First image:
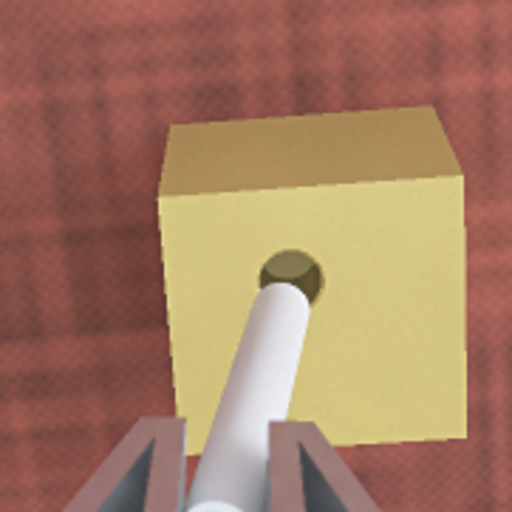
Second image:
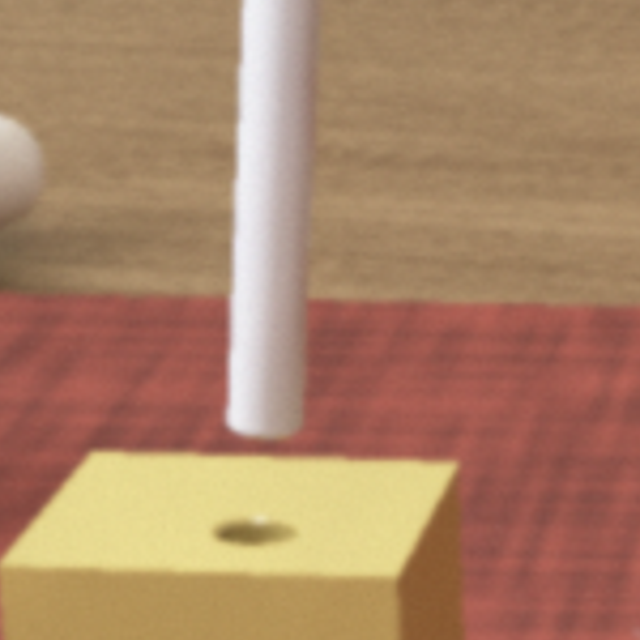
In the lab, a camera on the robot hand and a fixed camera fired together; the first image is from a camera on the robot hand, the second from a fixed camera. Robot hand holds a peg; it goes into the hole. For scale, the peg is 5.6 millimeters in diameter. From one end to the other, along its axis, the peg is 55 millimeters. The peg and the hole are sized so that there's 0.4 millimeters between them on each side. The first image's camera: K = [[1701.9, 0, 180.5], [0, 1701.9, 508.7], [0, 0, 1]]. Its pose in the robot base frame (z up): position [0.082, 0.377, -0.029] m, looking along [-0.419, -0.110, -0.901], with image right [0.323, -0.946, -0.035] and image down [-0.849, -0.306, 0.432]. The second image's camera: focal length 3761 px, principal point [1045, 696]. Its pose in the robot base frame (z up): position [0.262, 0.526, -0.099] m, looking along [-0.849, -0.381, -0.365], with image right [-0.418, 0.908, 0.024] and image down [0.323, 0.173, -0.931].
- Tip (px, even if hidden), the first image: [281, 309]
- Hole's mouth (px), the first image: [290, 282]
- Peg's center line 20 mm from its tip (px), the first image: [262, 376]
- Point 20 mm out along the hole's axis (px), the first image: [294, 350]
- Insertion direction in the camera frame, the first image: [0.04, -0.43, 0.90]
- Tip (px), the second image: [265, 429]
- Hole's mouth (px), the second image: [257, 530]
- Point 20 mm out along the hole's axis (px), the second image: [244, 284]
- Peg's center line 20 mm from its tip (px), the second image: [275, 182]
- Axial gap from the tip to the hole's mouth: 8 mm
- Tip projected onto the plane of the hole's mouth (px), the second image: [270, 531]
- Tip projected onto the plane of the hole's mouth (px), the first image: [279, 282]
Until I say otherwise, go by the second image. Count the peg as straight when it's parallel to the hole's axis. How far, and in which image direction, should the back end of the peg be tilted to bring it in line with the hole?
5° to the left
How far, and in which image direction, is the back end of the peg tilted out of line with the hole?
5° to the right
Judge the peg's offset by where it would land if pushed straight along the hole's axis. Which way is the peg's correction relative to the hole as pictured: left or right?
Left
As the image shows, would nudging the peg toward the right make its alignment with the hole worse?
Yes
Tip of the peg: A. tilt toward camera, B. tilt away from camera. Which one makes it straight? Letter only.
A
